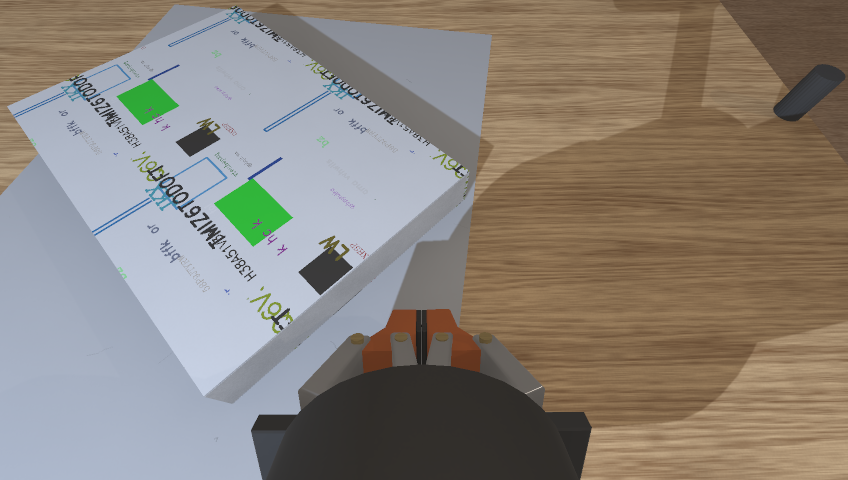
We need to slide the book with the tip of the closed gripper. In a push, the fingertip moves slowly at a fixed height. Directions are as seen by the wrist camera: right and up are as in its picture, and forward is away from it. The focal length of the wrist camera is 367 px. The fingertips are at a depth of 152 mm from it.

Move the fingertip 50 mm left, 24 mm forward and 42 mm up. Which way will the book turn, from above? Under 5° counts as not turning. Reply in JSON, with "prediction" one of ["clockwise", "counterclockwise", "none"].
{"prediction": "none"}

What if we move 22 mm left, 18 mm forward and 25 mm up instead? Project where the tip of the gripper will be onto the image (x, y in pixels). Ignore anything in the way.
(375, 268)

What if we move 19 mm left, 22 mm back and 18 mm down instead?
(366, 397)

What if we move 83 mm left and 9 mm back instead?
(208, 337)

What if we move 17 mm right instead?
(463, 332)
